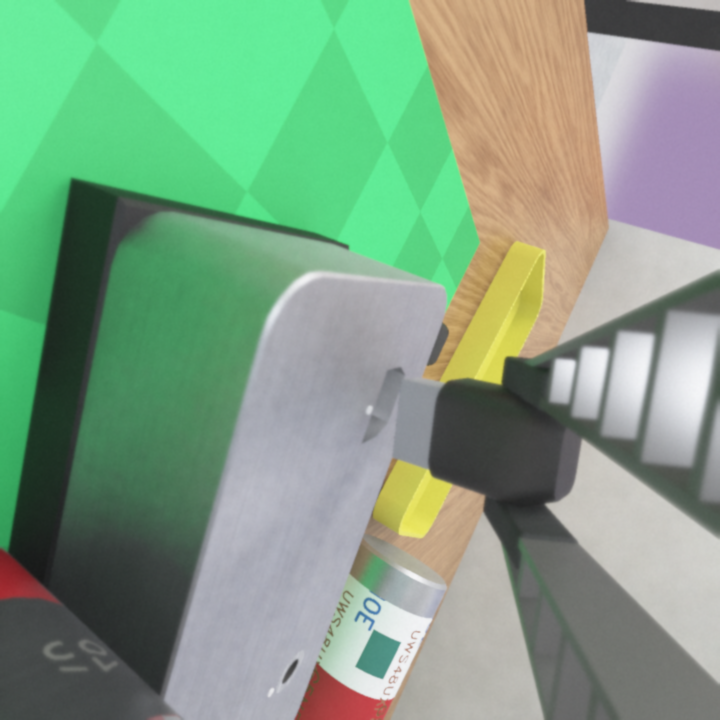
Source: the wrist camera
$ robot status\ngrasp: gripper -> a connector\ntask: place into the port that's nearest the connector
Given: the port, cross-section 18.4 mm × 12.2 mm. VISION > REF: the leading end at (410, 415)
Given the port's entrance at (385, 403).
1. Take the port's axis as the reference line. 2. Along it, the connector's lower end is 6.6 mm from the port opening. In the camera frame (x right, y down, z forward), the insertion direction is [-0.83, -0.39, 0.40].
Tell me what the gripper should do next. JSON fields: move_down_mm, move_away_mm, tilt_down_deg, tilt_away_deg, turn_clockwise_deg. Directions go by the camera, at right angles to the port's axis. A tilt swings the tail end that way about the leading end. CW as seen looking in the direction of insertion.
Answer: {"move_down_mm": 0.0, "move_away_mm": -0.2, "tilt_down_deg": 10, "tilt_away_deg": 15, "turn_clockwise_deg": 0}
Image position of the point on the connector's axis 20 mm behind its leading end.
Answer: (491, 437)
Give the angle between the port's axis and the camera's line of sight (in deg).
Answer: 71
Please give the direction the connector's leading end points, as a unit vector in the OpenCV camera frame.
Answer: [-0.78, -0.16, 0.61]
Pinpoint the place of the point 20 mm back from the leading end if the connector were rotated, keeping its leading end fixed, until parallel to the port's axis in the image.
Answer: (491, 456)
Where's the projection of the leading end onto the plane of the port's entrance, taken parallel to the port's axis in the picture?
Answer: (386, 403)
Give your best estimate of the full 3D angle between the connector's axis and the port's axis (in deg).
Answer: 18
